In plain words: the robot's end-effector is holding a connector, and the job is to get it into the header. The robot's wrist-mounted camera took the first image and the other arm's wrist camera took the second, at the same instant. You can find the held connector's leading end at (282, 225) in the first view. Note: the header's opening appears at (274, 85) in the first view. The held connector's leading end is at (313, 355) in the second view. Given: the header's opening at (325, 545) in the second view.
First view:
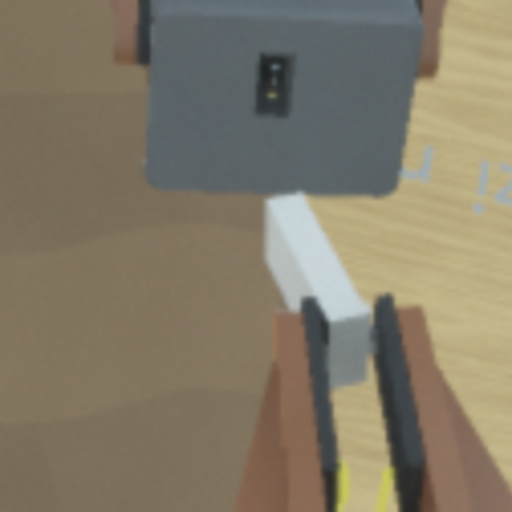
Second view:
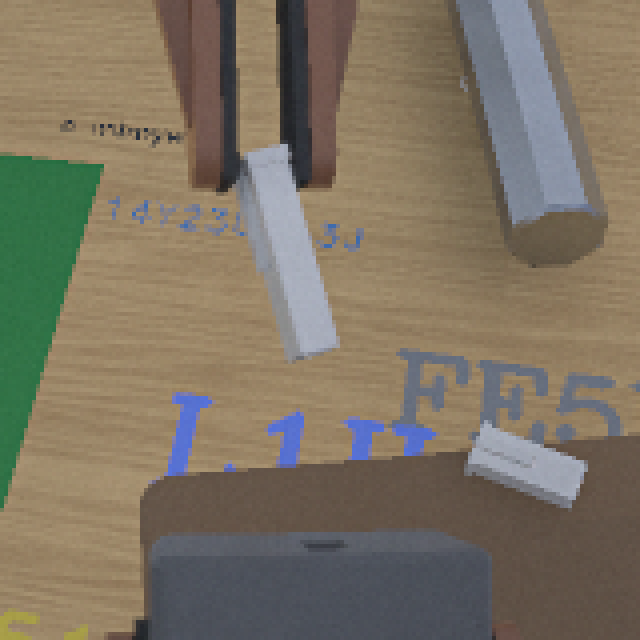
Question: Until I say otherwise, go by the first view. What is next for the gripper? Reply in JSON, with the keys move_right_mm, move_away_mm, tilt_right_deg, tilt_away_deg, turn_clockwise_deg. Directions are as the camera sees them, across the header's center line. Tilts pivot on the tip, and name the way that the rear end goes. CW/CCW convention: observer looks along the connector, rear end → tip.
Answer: {"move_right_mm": 1.2, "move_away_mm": -8.1, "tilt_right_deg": -14, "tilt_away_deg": -3, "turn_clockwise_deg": 5}
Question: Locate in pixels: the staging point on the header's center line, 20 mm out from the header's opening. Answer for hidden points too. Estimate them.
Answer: (284, 161)
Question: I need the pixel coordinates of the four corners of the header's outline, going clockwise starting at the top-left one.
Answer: (259, 53), (295, 55), (288, 117), (253, 115)
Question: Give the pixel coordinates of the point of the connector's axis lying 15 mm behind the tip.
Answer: (318, 293)
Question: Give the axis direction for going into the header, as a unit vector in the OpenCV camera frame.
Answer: [-0.02, -0.48, 0.87]
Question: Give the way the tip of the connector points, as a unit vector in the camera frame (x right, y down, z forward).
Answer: [-0.26, -0.49, 0.83]
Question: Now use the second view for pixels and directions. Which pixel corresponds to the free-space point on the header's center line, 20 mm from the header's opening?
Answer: (323, 382)
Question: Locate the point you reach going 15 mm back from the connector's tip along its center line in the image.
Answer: (282, 243)
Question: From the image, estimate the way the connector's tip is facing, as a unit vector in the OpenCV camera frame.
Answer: [0.26, 0.96, -0.06]
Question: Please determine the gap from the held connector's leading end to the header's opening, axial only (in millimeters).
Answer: 23.8
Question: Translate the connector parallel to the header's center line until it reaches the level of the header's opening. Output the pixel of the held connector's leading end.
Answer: (315, 539)
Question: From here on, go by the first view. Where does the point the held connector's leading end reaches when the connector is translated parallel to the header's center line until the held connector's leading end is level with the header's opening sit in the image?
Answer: (272, 132)
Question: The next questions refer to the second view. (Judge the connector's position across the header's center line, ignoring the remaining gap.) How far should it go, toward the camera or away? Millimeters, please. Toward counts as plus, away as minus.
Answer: +8.1 mm
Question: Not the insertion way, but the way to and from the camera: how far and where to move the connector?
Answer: 8.1 mm closer to the camera
